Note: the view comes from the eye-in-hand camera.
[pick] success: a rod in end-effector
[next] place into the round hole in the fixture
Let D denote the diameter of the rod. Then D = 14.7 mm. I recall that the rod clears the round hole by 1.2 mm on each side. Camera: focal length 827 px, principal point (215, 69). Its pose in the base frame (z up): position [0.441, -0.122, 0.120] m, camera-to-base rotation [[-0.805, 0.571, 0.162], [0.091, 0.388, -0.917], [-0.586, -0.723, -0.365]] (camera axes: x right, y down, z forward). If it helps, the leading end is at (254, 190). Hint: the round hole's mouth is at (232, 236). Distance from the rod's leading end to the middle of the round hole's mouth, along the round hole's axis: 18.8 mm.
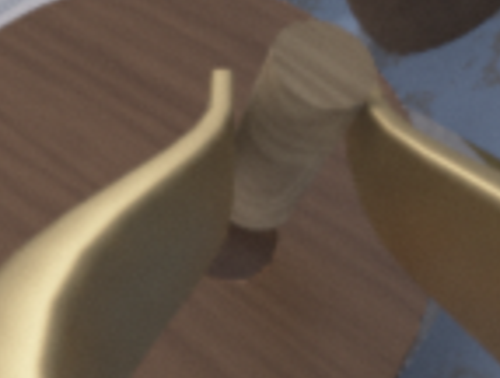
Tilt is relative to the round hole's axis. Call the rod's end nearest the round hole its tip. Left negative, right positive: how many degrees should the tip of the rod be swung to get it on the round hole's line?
16.3°
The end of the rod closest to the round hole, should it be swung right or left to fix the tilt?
It should be swung right.
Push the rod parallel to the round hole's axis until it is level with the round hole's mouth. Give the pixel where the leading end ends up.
(257, 232)
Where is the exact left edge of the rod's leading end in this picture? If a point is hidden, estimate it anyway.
(213, 189)
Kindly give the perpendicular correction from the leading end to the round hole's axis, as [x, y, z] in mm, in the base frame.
[4.3, 0.0, 2.3]
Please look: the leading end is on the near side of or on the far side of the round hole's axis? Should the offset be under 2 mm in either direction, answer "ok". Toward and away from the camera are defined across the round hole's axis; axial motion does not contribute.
ok
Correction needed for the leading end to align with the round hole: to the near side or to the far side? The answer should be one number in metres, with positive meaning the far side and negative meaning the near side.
0.000
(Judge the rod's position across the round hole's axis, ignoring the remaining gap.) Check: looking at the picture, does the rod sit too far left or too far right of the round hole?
Too far right
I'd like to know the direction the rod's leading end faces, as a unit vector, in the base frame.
[0.62, -0.53, -0.58]
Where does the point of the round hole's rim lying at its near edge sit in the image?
(237, 279)
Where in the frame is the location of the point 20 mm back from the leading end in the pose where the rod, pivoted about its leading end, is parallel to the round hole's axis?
(250, 134)
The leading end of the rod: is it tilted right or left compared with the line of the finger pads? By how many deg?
13.1 deg left
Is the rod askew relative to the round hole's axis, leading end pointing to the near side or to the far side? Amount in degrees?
0.7 deg to the near side
